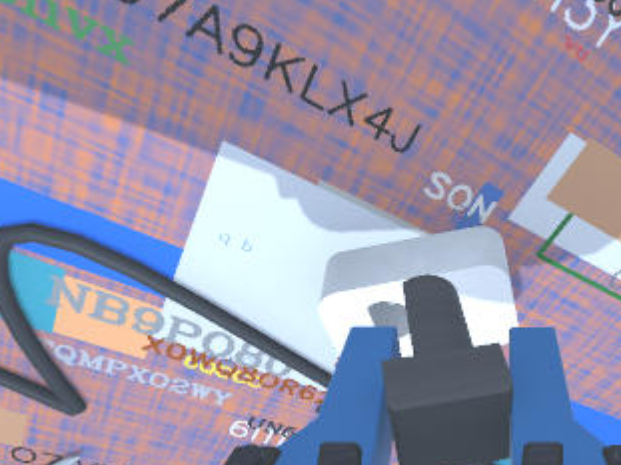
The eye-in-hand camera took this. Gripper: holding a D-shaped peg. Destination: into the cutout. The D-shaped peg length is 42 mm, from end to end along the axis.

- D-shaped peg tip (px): [424, 302]
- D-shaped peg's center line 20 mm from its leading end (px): [437, 359]
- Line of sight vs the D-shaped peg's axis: 39 degrees
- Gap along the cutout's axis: 40.1 mm
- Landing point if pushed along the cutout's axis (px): [423, 215]
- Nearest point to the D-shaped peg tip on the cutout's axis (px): [383, 412]

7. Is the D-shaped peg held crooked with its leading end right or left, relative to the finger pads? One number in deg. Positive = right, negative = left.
-13

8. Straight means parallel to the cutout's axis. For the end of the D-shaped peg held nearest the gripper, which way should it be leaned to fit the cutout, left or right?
left

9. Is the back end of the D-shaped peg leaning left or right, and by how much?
Right, 8°

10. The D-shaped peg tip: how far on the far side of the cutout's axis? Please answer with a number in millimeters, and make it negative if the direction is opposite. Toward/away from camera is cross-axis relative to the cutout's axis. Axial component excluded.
-41.2

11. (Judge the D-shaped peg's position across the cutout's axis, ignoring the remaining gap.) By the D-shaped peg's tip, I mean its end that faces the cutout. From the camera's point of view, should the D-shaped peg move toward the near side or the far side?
Toward the far side.

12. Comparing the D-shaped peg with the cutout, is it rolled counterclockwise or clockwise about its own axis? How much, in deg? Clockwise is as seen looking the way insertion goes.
9 degrees clockwise

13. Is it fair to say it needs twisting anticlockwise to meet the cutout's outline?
Yes
